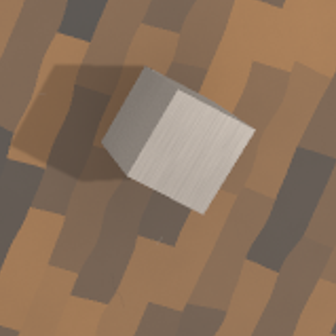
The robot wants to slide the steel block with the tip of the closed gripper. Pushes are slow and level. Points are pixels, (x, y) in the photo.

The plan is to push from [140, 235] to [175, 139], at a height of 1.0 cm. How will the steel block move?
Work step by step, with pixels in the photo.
In the photo, it goes mostly up.
The center of mass is at [172, 136]. Projected to the push's height, it's at [165, 129].
The push's line passes right of the center of mass.
Pushing up, right of the center of mass, turns it counterclockwise.
Answer: It slides, and turns counterclockwise by about 30° (seen from above).
